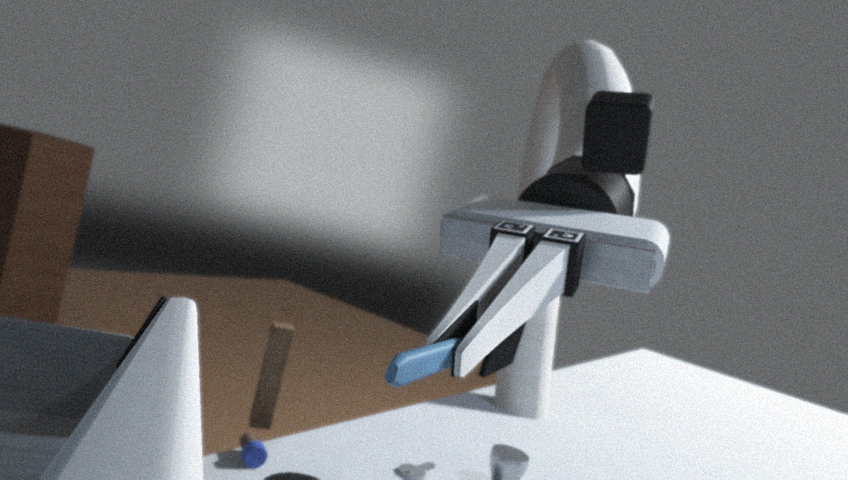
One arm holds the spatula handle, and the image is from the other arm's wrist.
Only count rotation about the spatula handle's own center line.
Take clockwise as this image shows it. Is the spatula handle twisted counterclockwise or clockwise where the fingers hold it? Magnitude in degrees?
clockwise, 9°
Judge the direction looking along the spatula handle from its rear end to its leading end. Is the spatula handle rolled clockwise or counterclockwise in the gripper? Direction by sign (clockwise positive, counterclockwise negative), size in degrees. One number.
-9
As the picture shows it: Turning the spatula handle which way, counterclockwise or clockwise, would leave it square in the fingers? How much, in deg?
counterclockwise, 9°
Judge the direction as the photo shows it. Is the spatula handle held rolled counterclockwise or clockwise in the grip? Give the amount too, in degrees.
clockwise, 9°
